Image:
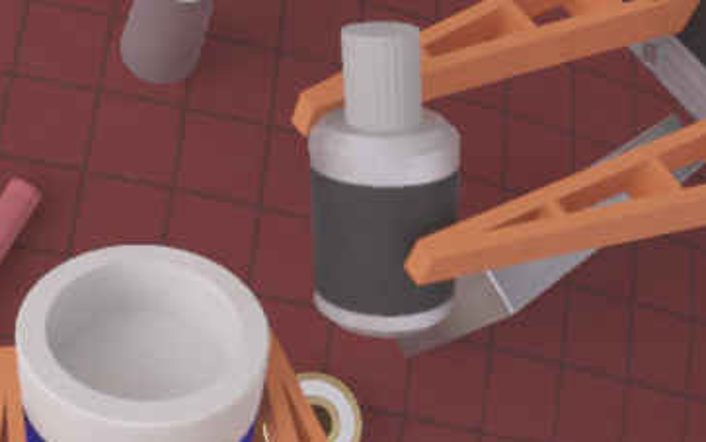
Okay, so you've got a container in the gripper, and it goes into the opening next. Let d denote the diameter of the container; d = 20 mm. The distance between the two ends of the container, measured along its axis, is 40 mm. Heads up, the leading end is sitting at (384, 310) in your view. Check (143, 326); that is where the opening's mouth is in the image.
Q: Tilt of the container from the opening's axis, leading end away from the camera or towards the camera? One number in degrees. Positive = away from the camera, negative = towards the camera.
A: -15.8

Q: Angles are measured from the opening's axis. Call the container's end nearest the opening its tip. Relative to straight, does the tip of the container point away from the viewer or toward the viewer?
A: toward

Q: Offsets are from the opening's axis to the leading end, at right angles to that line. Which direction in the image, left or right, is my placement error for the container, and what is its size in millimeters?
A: Right, 33 mm

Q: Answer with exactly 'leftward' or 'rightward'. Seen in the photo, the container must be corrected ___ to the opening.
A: leftward

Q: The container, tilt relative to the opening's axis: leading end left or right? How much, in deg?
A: 10.7° right

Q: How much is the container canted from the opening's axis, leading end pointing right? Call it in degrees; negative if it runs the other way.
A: 10.7

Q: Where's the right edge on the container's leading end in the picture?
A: (439, 311)

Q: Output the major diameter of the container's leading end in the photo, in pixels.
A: 111

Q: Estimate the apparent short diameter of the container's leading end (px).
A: 52

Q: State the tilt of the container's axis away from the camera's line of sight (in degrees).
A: 62.9

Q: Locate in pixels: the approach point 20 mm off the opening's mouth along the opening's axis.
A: (148, 215)

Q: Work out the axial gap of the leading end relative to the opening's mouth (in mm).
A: 4

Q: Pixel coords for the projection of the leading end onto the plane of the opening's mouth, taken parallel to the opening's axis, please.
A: (379, 328)

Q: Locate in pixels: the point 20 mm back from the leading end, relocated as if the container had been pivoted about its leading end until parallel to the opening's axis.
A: (414, 198)

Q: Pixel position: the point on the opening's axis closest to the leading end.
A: (144, 307)
